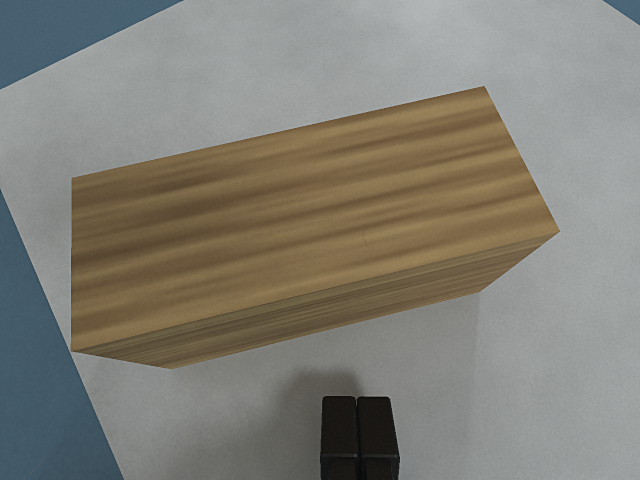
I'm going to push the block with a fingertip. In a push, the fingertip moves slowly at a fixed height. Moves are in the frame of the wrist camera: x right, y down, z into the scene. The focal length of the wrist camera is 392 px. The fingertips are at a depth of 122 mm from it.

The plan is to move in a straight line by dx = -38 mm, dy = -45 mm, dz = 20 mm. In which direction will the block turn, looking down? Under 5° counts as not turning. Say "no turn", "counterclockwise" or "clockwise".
clockwise
